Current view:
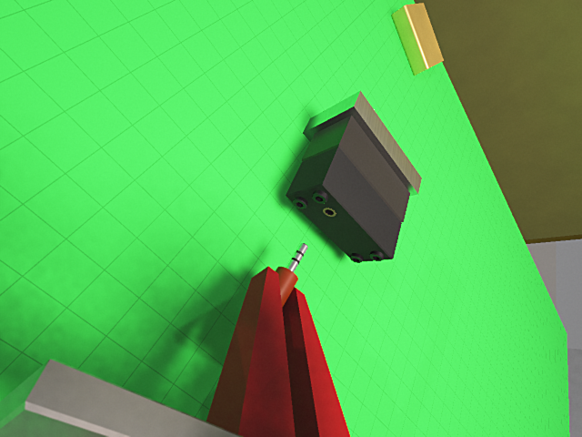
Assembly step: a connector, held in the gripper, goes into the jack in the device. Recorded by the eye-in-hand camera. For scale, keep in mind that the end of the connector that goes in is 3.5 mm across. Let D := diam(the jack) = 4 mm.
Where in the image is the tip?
(304, 245)
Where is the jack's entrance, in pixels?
(329, 212)
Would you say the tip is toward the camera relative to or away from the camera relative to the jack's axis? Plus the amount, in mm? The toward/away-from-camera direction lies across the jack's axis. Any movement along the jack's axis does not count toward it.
Toward, 5.2 mm
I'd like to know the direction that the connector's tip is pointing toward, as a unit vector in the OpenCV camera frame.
[0.49, -0.74, 0.47]
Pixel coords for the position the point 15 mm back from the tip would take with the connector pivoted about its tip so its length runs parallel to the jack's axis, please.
(291, 278)
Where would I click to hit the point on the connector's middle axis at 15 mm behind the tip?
(286, 275)
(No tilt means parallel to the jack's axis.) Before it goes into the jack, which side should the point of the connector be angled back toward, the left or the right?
It should be angled back toward the left.
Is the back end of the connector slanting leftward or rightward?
It slants leftward.
